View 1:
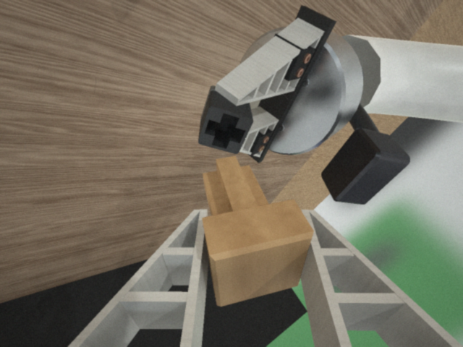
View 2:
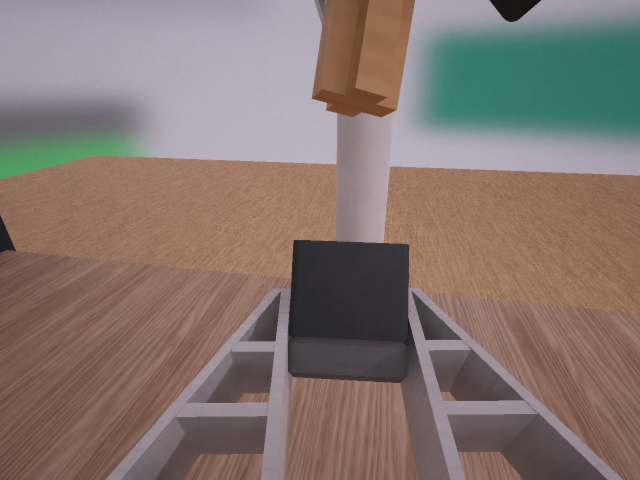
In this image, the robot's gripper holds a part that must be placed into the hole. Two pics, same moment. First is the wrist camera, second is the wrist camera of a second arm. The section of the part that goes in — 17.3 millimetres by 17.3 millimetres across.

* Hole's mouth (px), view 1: (225, 132)
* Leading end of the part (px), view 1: (226, 176)
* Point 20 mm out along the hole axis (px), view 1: (225, 158)
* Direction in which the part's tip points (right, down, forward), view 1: [-0.24, -0.61, 0.76]
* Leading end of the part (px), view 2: (353, 104)
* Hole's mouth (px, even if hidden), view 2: (348, 246)
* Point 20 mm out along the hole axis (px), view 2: (351, 153)
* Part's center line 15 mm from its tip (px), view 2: (365, 33)
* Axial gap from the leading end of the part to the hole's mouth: 31.1 mm
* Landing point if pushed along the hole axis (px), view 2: (349, 246)
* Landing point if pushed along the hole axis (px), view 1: (225, 131)
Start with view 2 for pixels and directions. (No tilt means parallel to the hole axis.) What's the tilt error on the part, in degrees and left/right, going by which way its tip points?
7° left
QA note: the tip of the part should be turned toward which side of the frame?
Right
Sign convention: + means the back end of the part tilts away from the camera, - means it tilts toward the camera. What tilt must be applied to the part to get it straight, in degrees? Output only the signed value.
+9
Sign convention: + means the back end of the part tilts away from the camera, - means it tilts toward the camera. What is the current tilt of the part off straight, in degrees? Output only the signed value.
-9
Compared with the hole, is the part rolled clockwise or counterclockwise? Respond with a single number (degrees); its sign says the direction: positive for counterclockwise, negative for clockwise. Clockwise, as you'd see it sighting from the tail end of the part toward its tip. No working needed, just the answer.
21
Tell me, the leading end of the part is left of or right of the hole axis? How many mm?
0.1 mm right
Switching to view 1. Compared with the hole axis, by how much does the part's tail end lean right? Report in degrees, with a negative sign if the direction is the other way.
11
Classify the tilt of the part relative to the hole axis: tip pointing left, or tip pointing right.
Left
